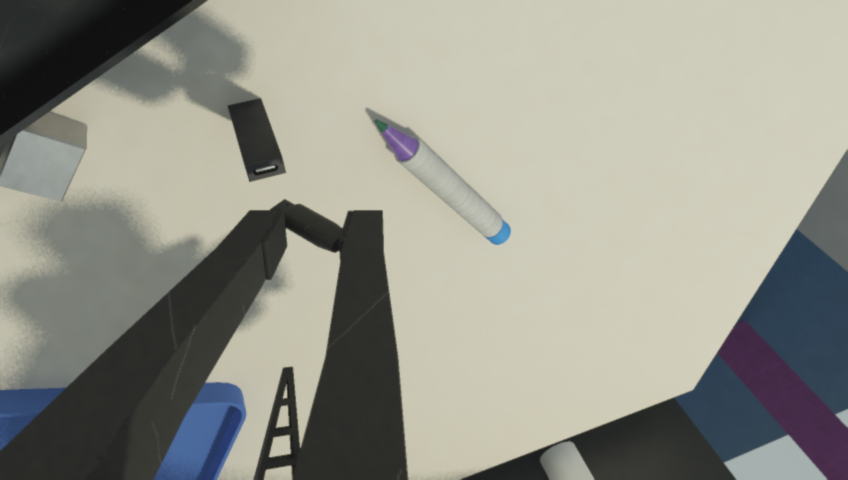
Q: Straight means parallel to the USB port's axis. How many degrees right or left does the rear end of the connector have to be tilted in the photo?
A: 31° left.
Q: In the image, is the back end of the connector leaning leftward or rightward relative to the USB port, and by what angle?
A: Rightward, 31°
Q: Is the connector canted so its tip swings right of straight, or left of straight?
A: Left
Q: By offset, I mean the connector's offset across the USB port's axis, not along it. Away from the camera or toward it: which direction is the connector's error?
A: Away from the camera.
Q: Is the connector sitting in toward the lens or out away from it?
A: out
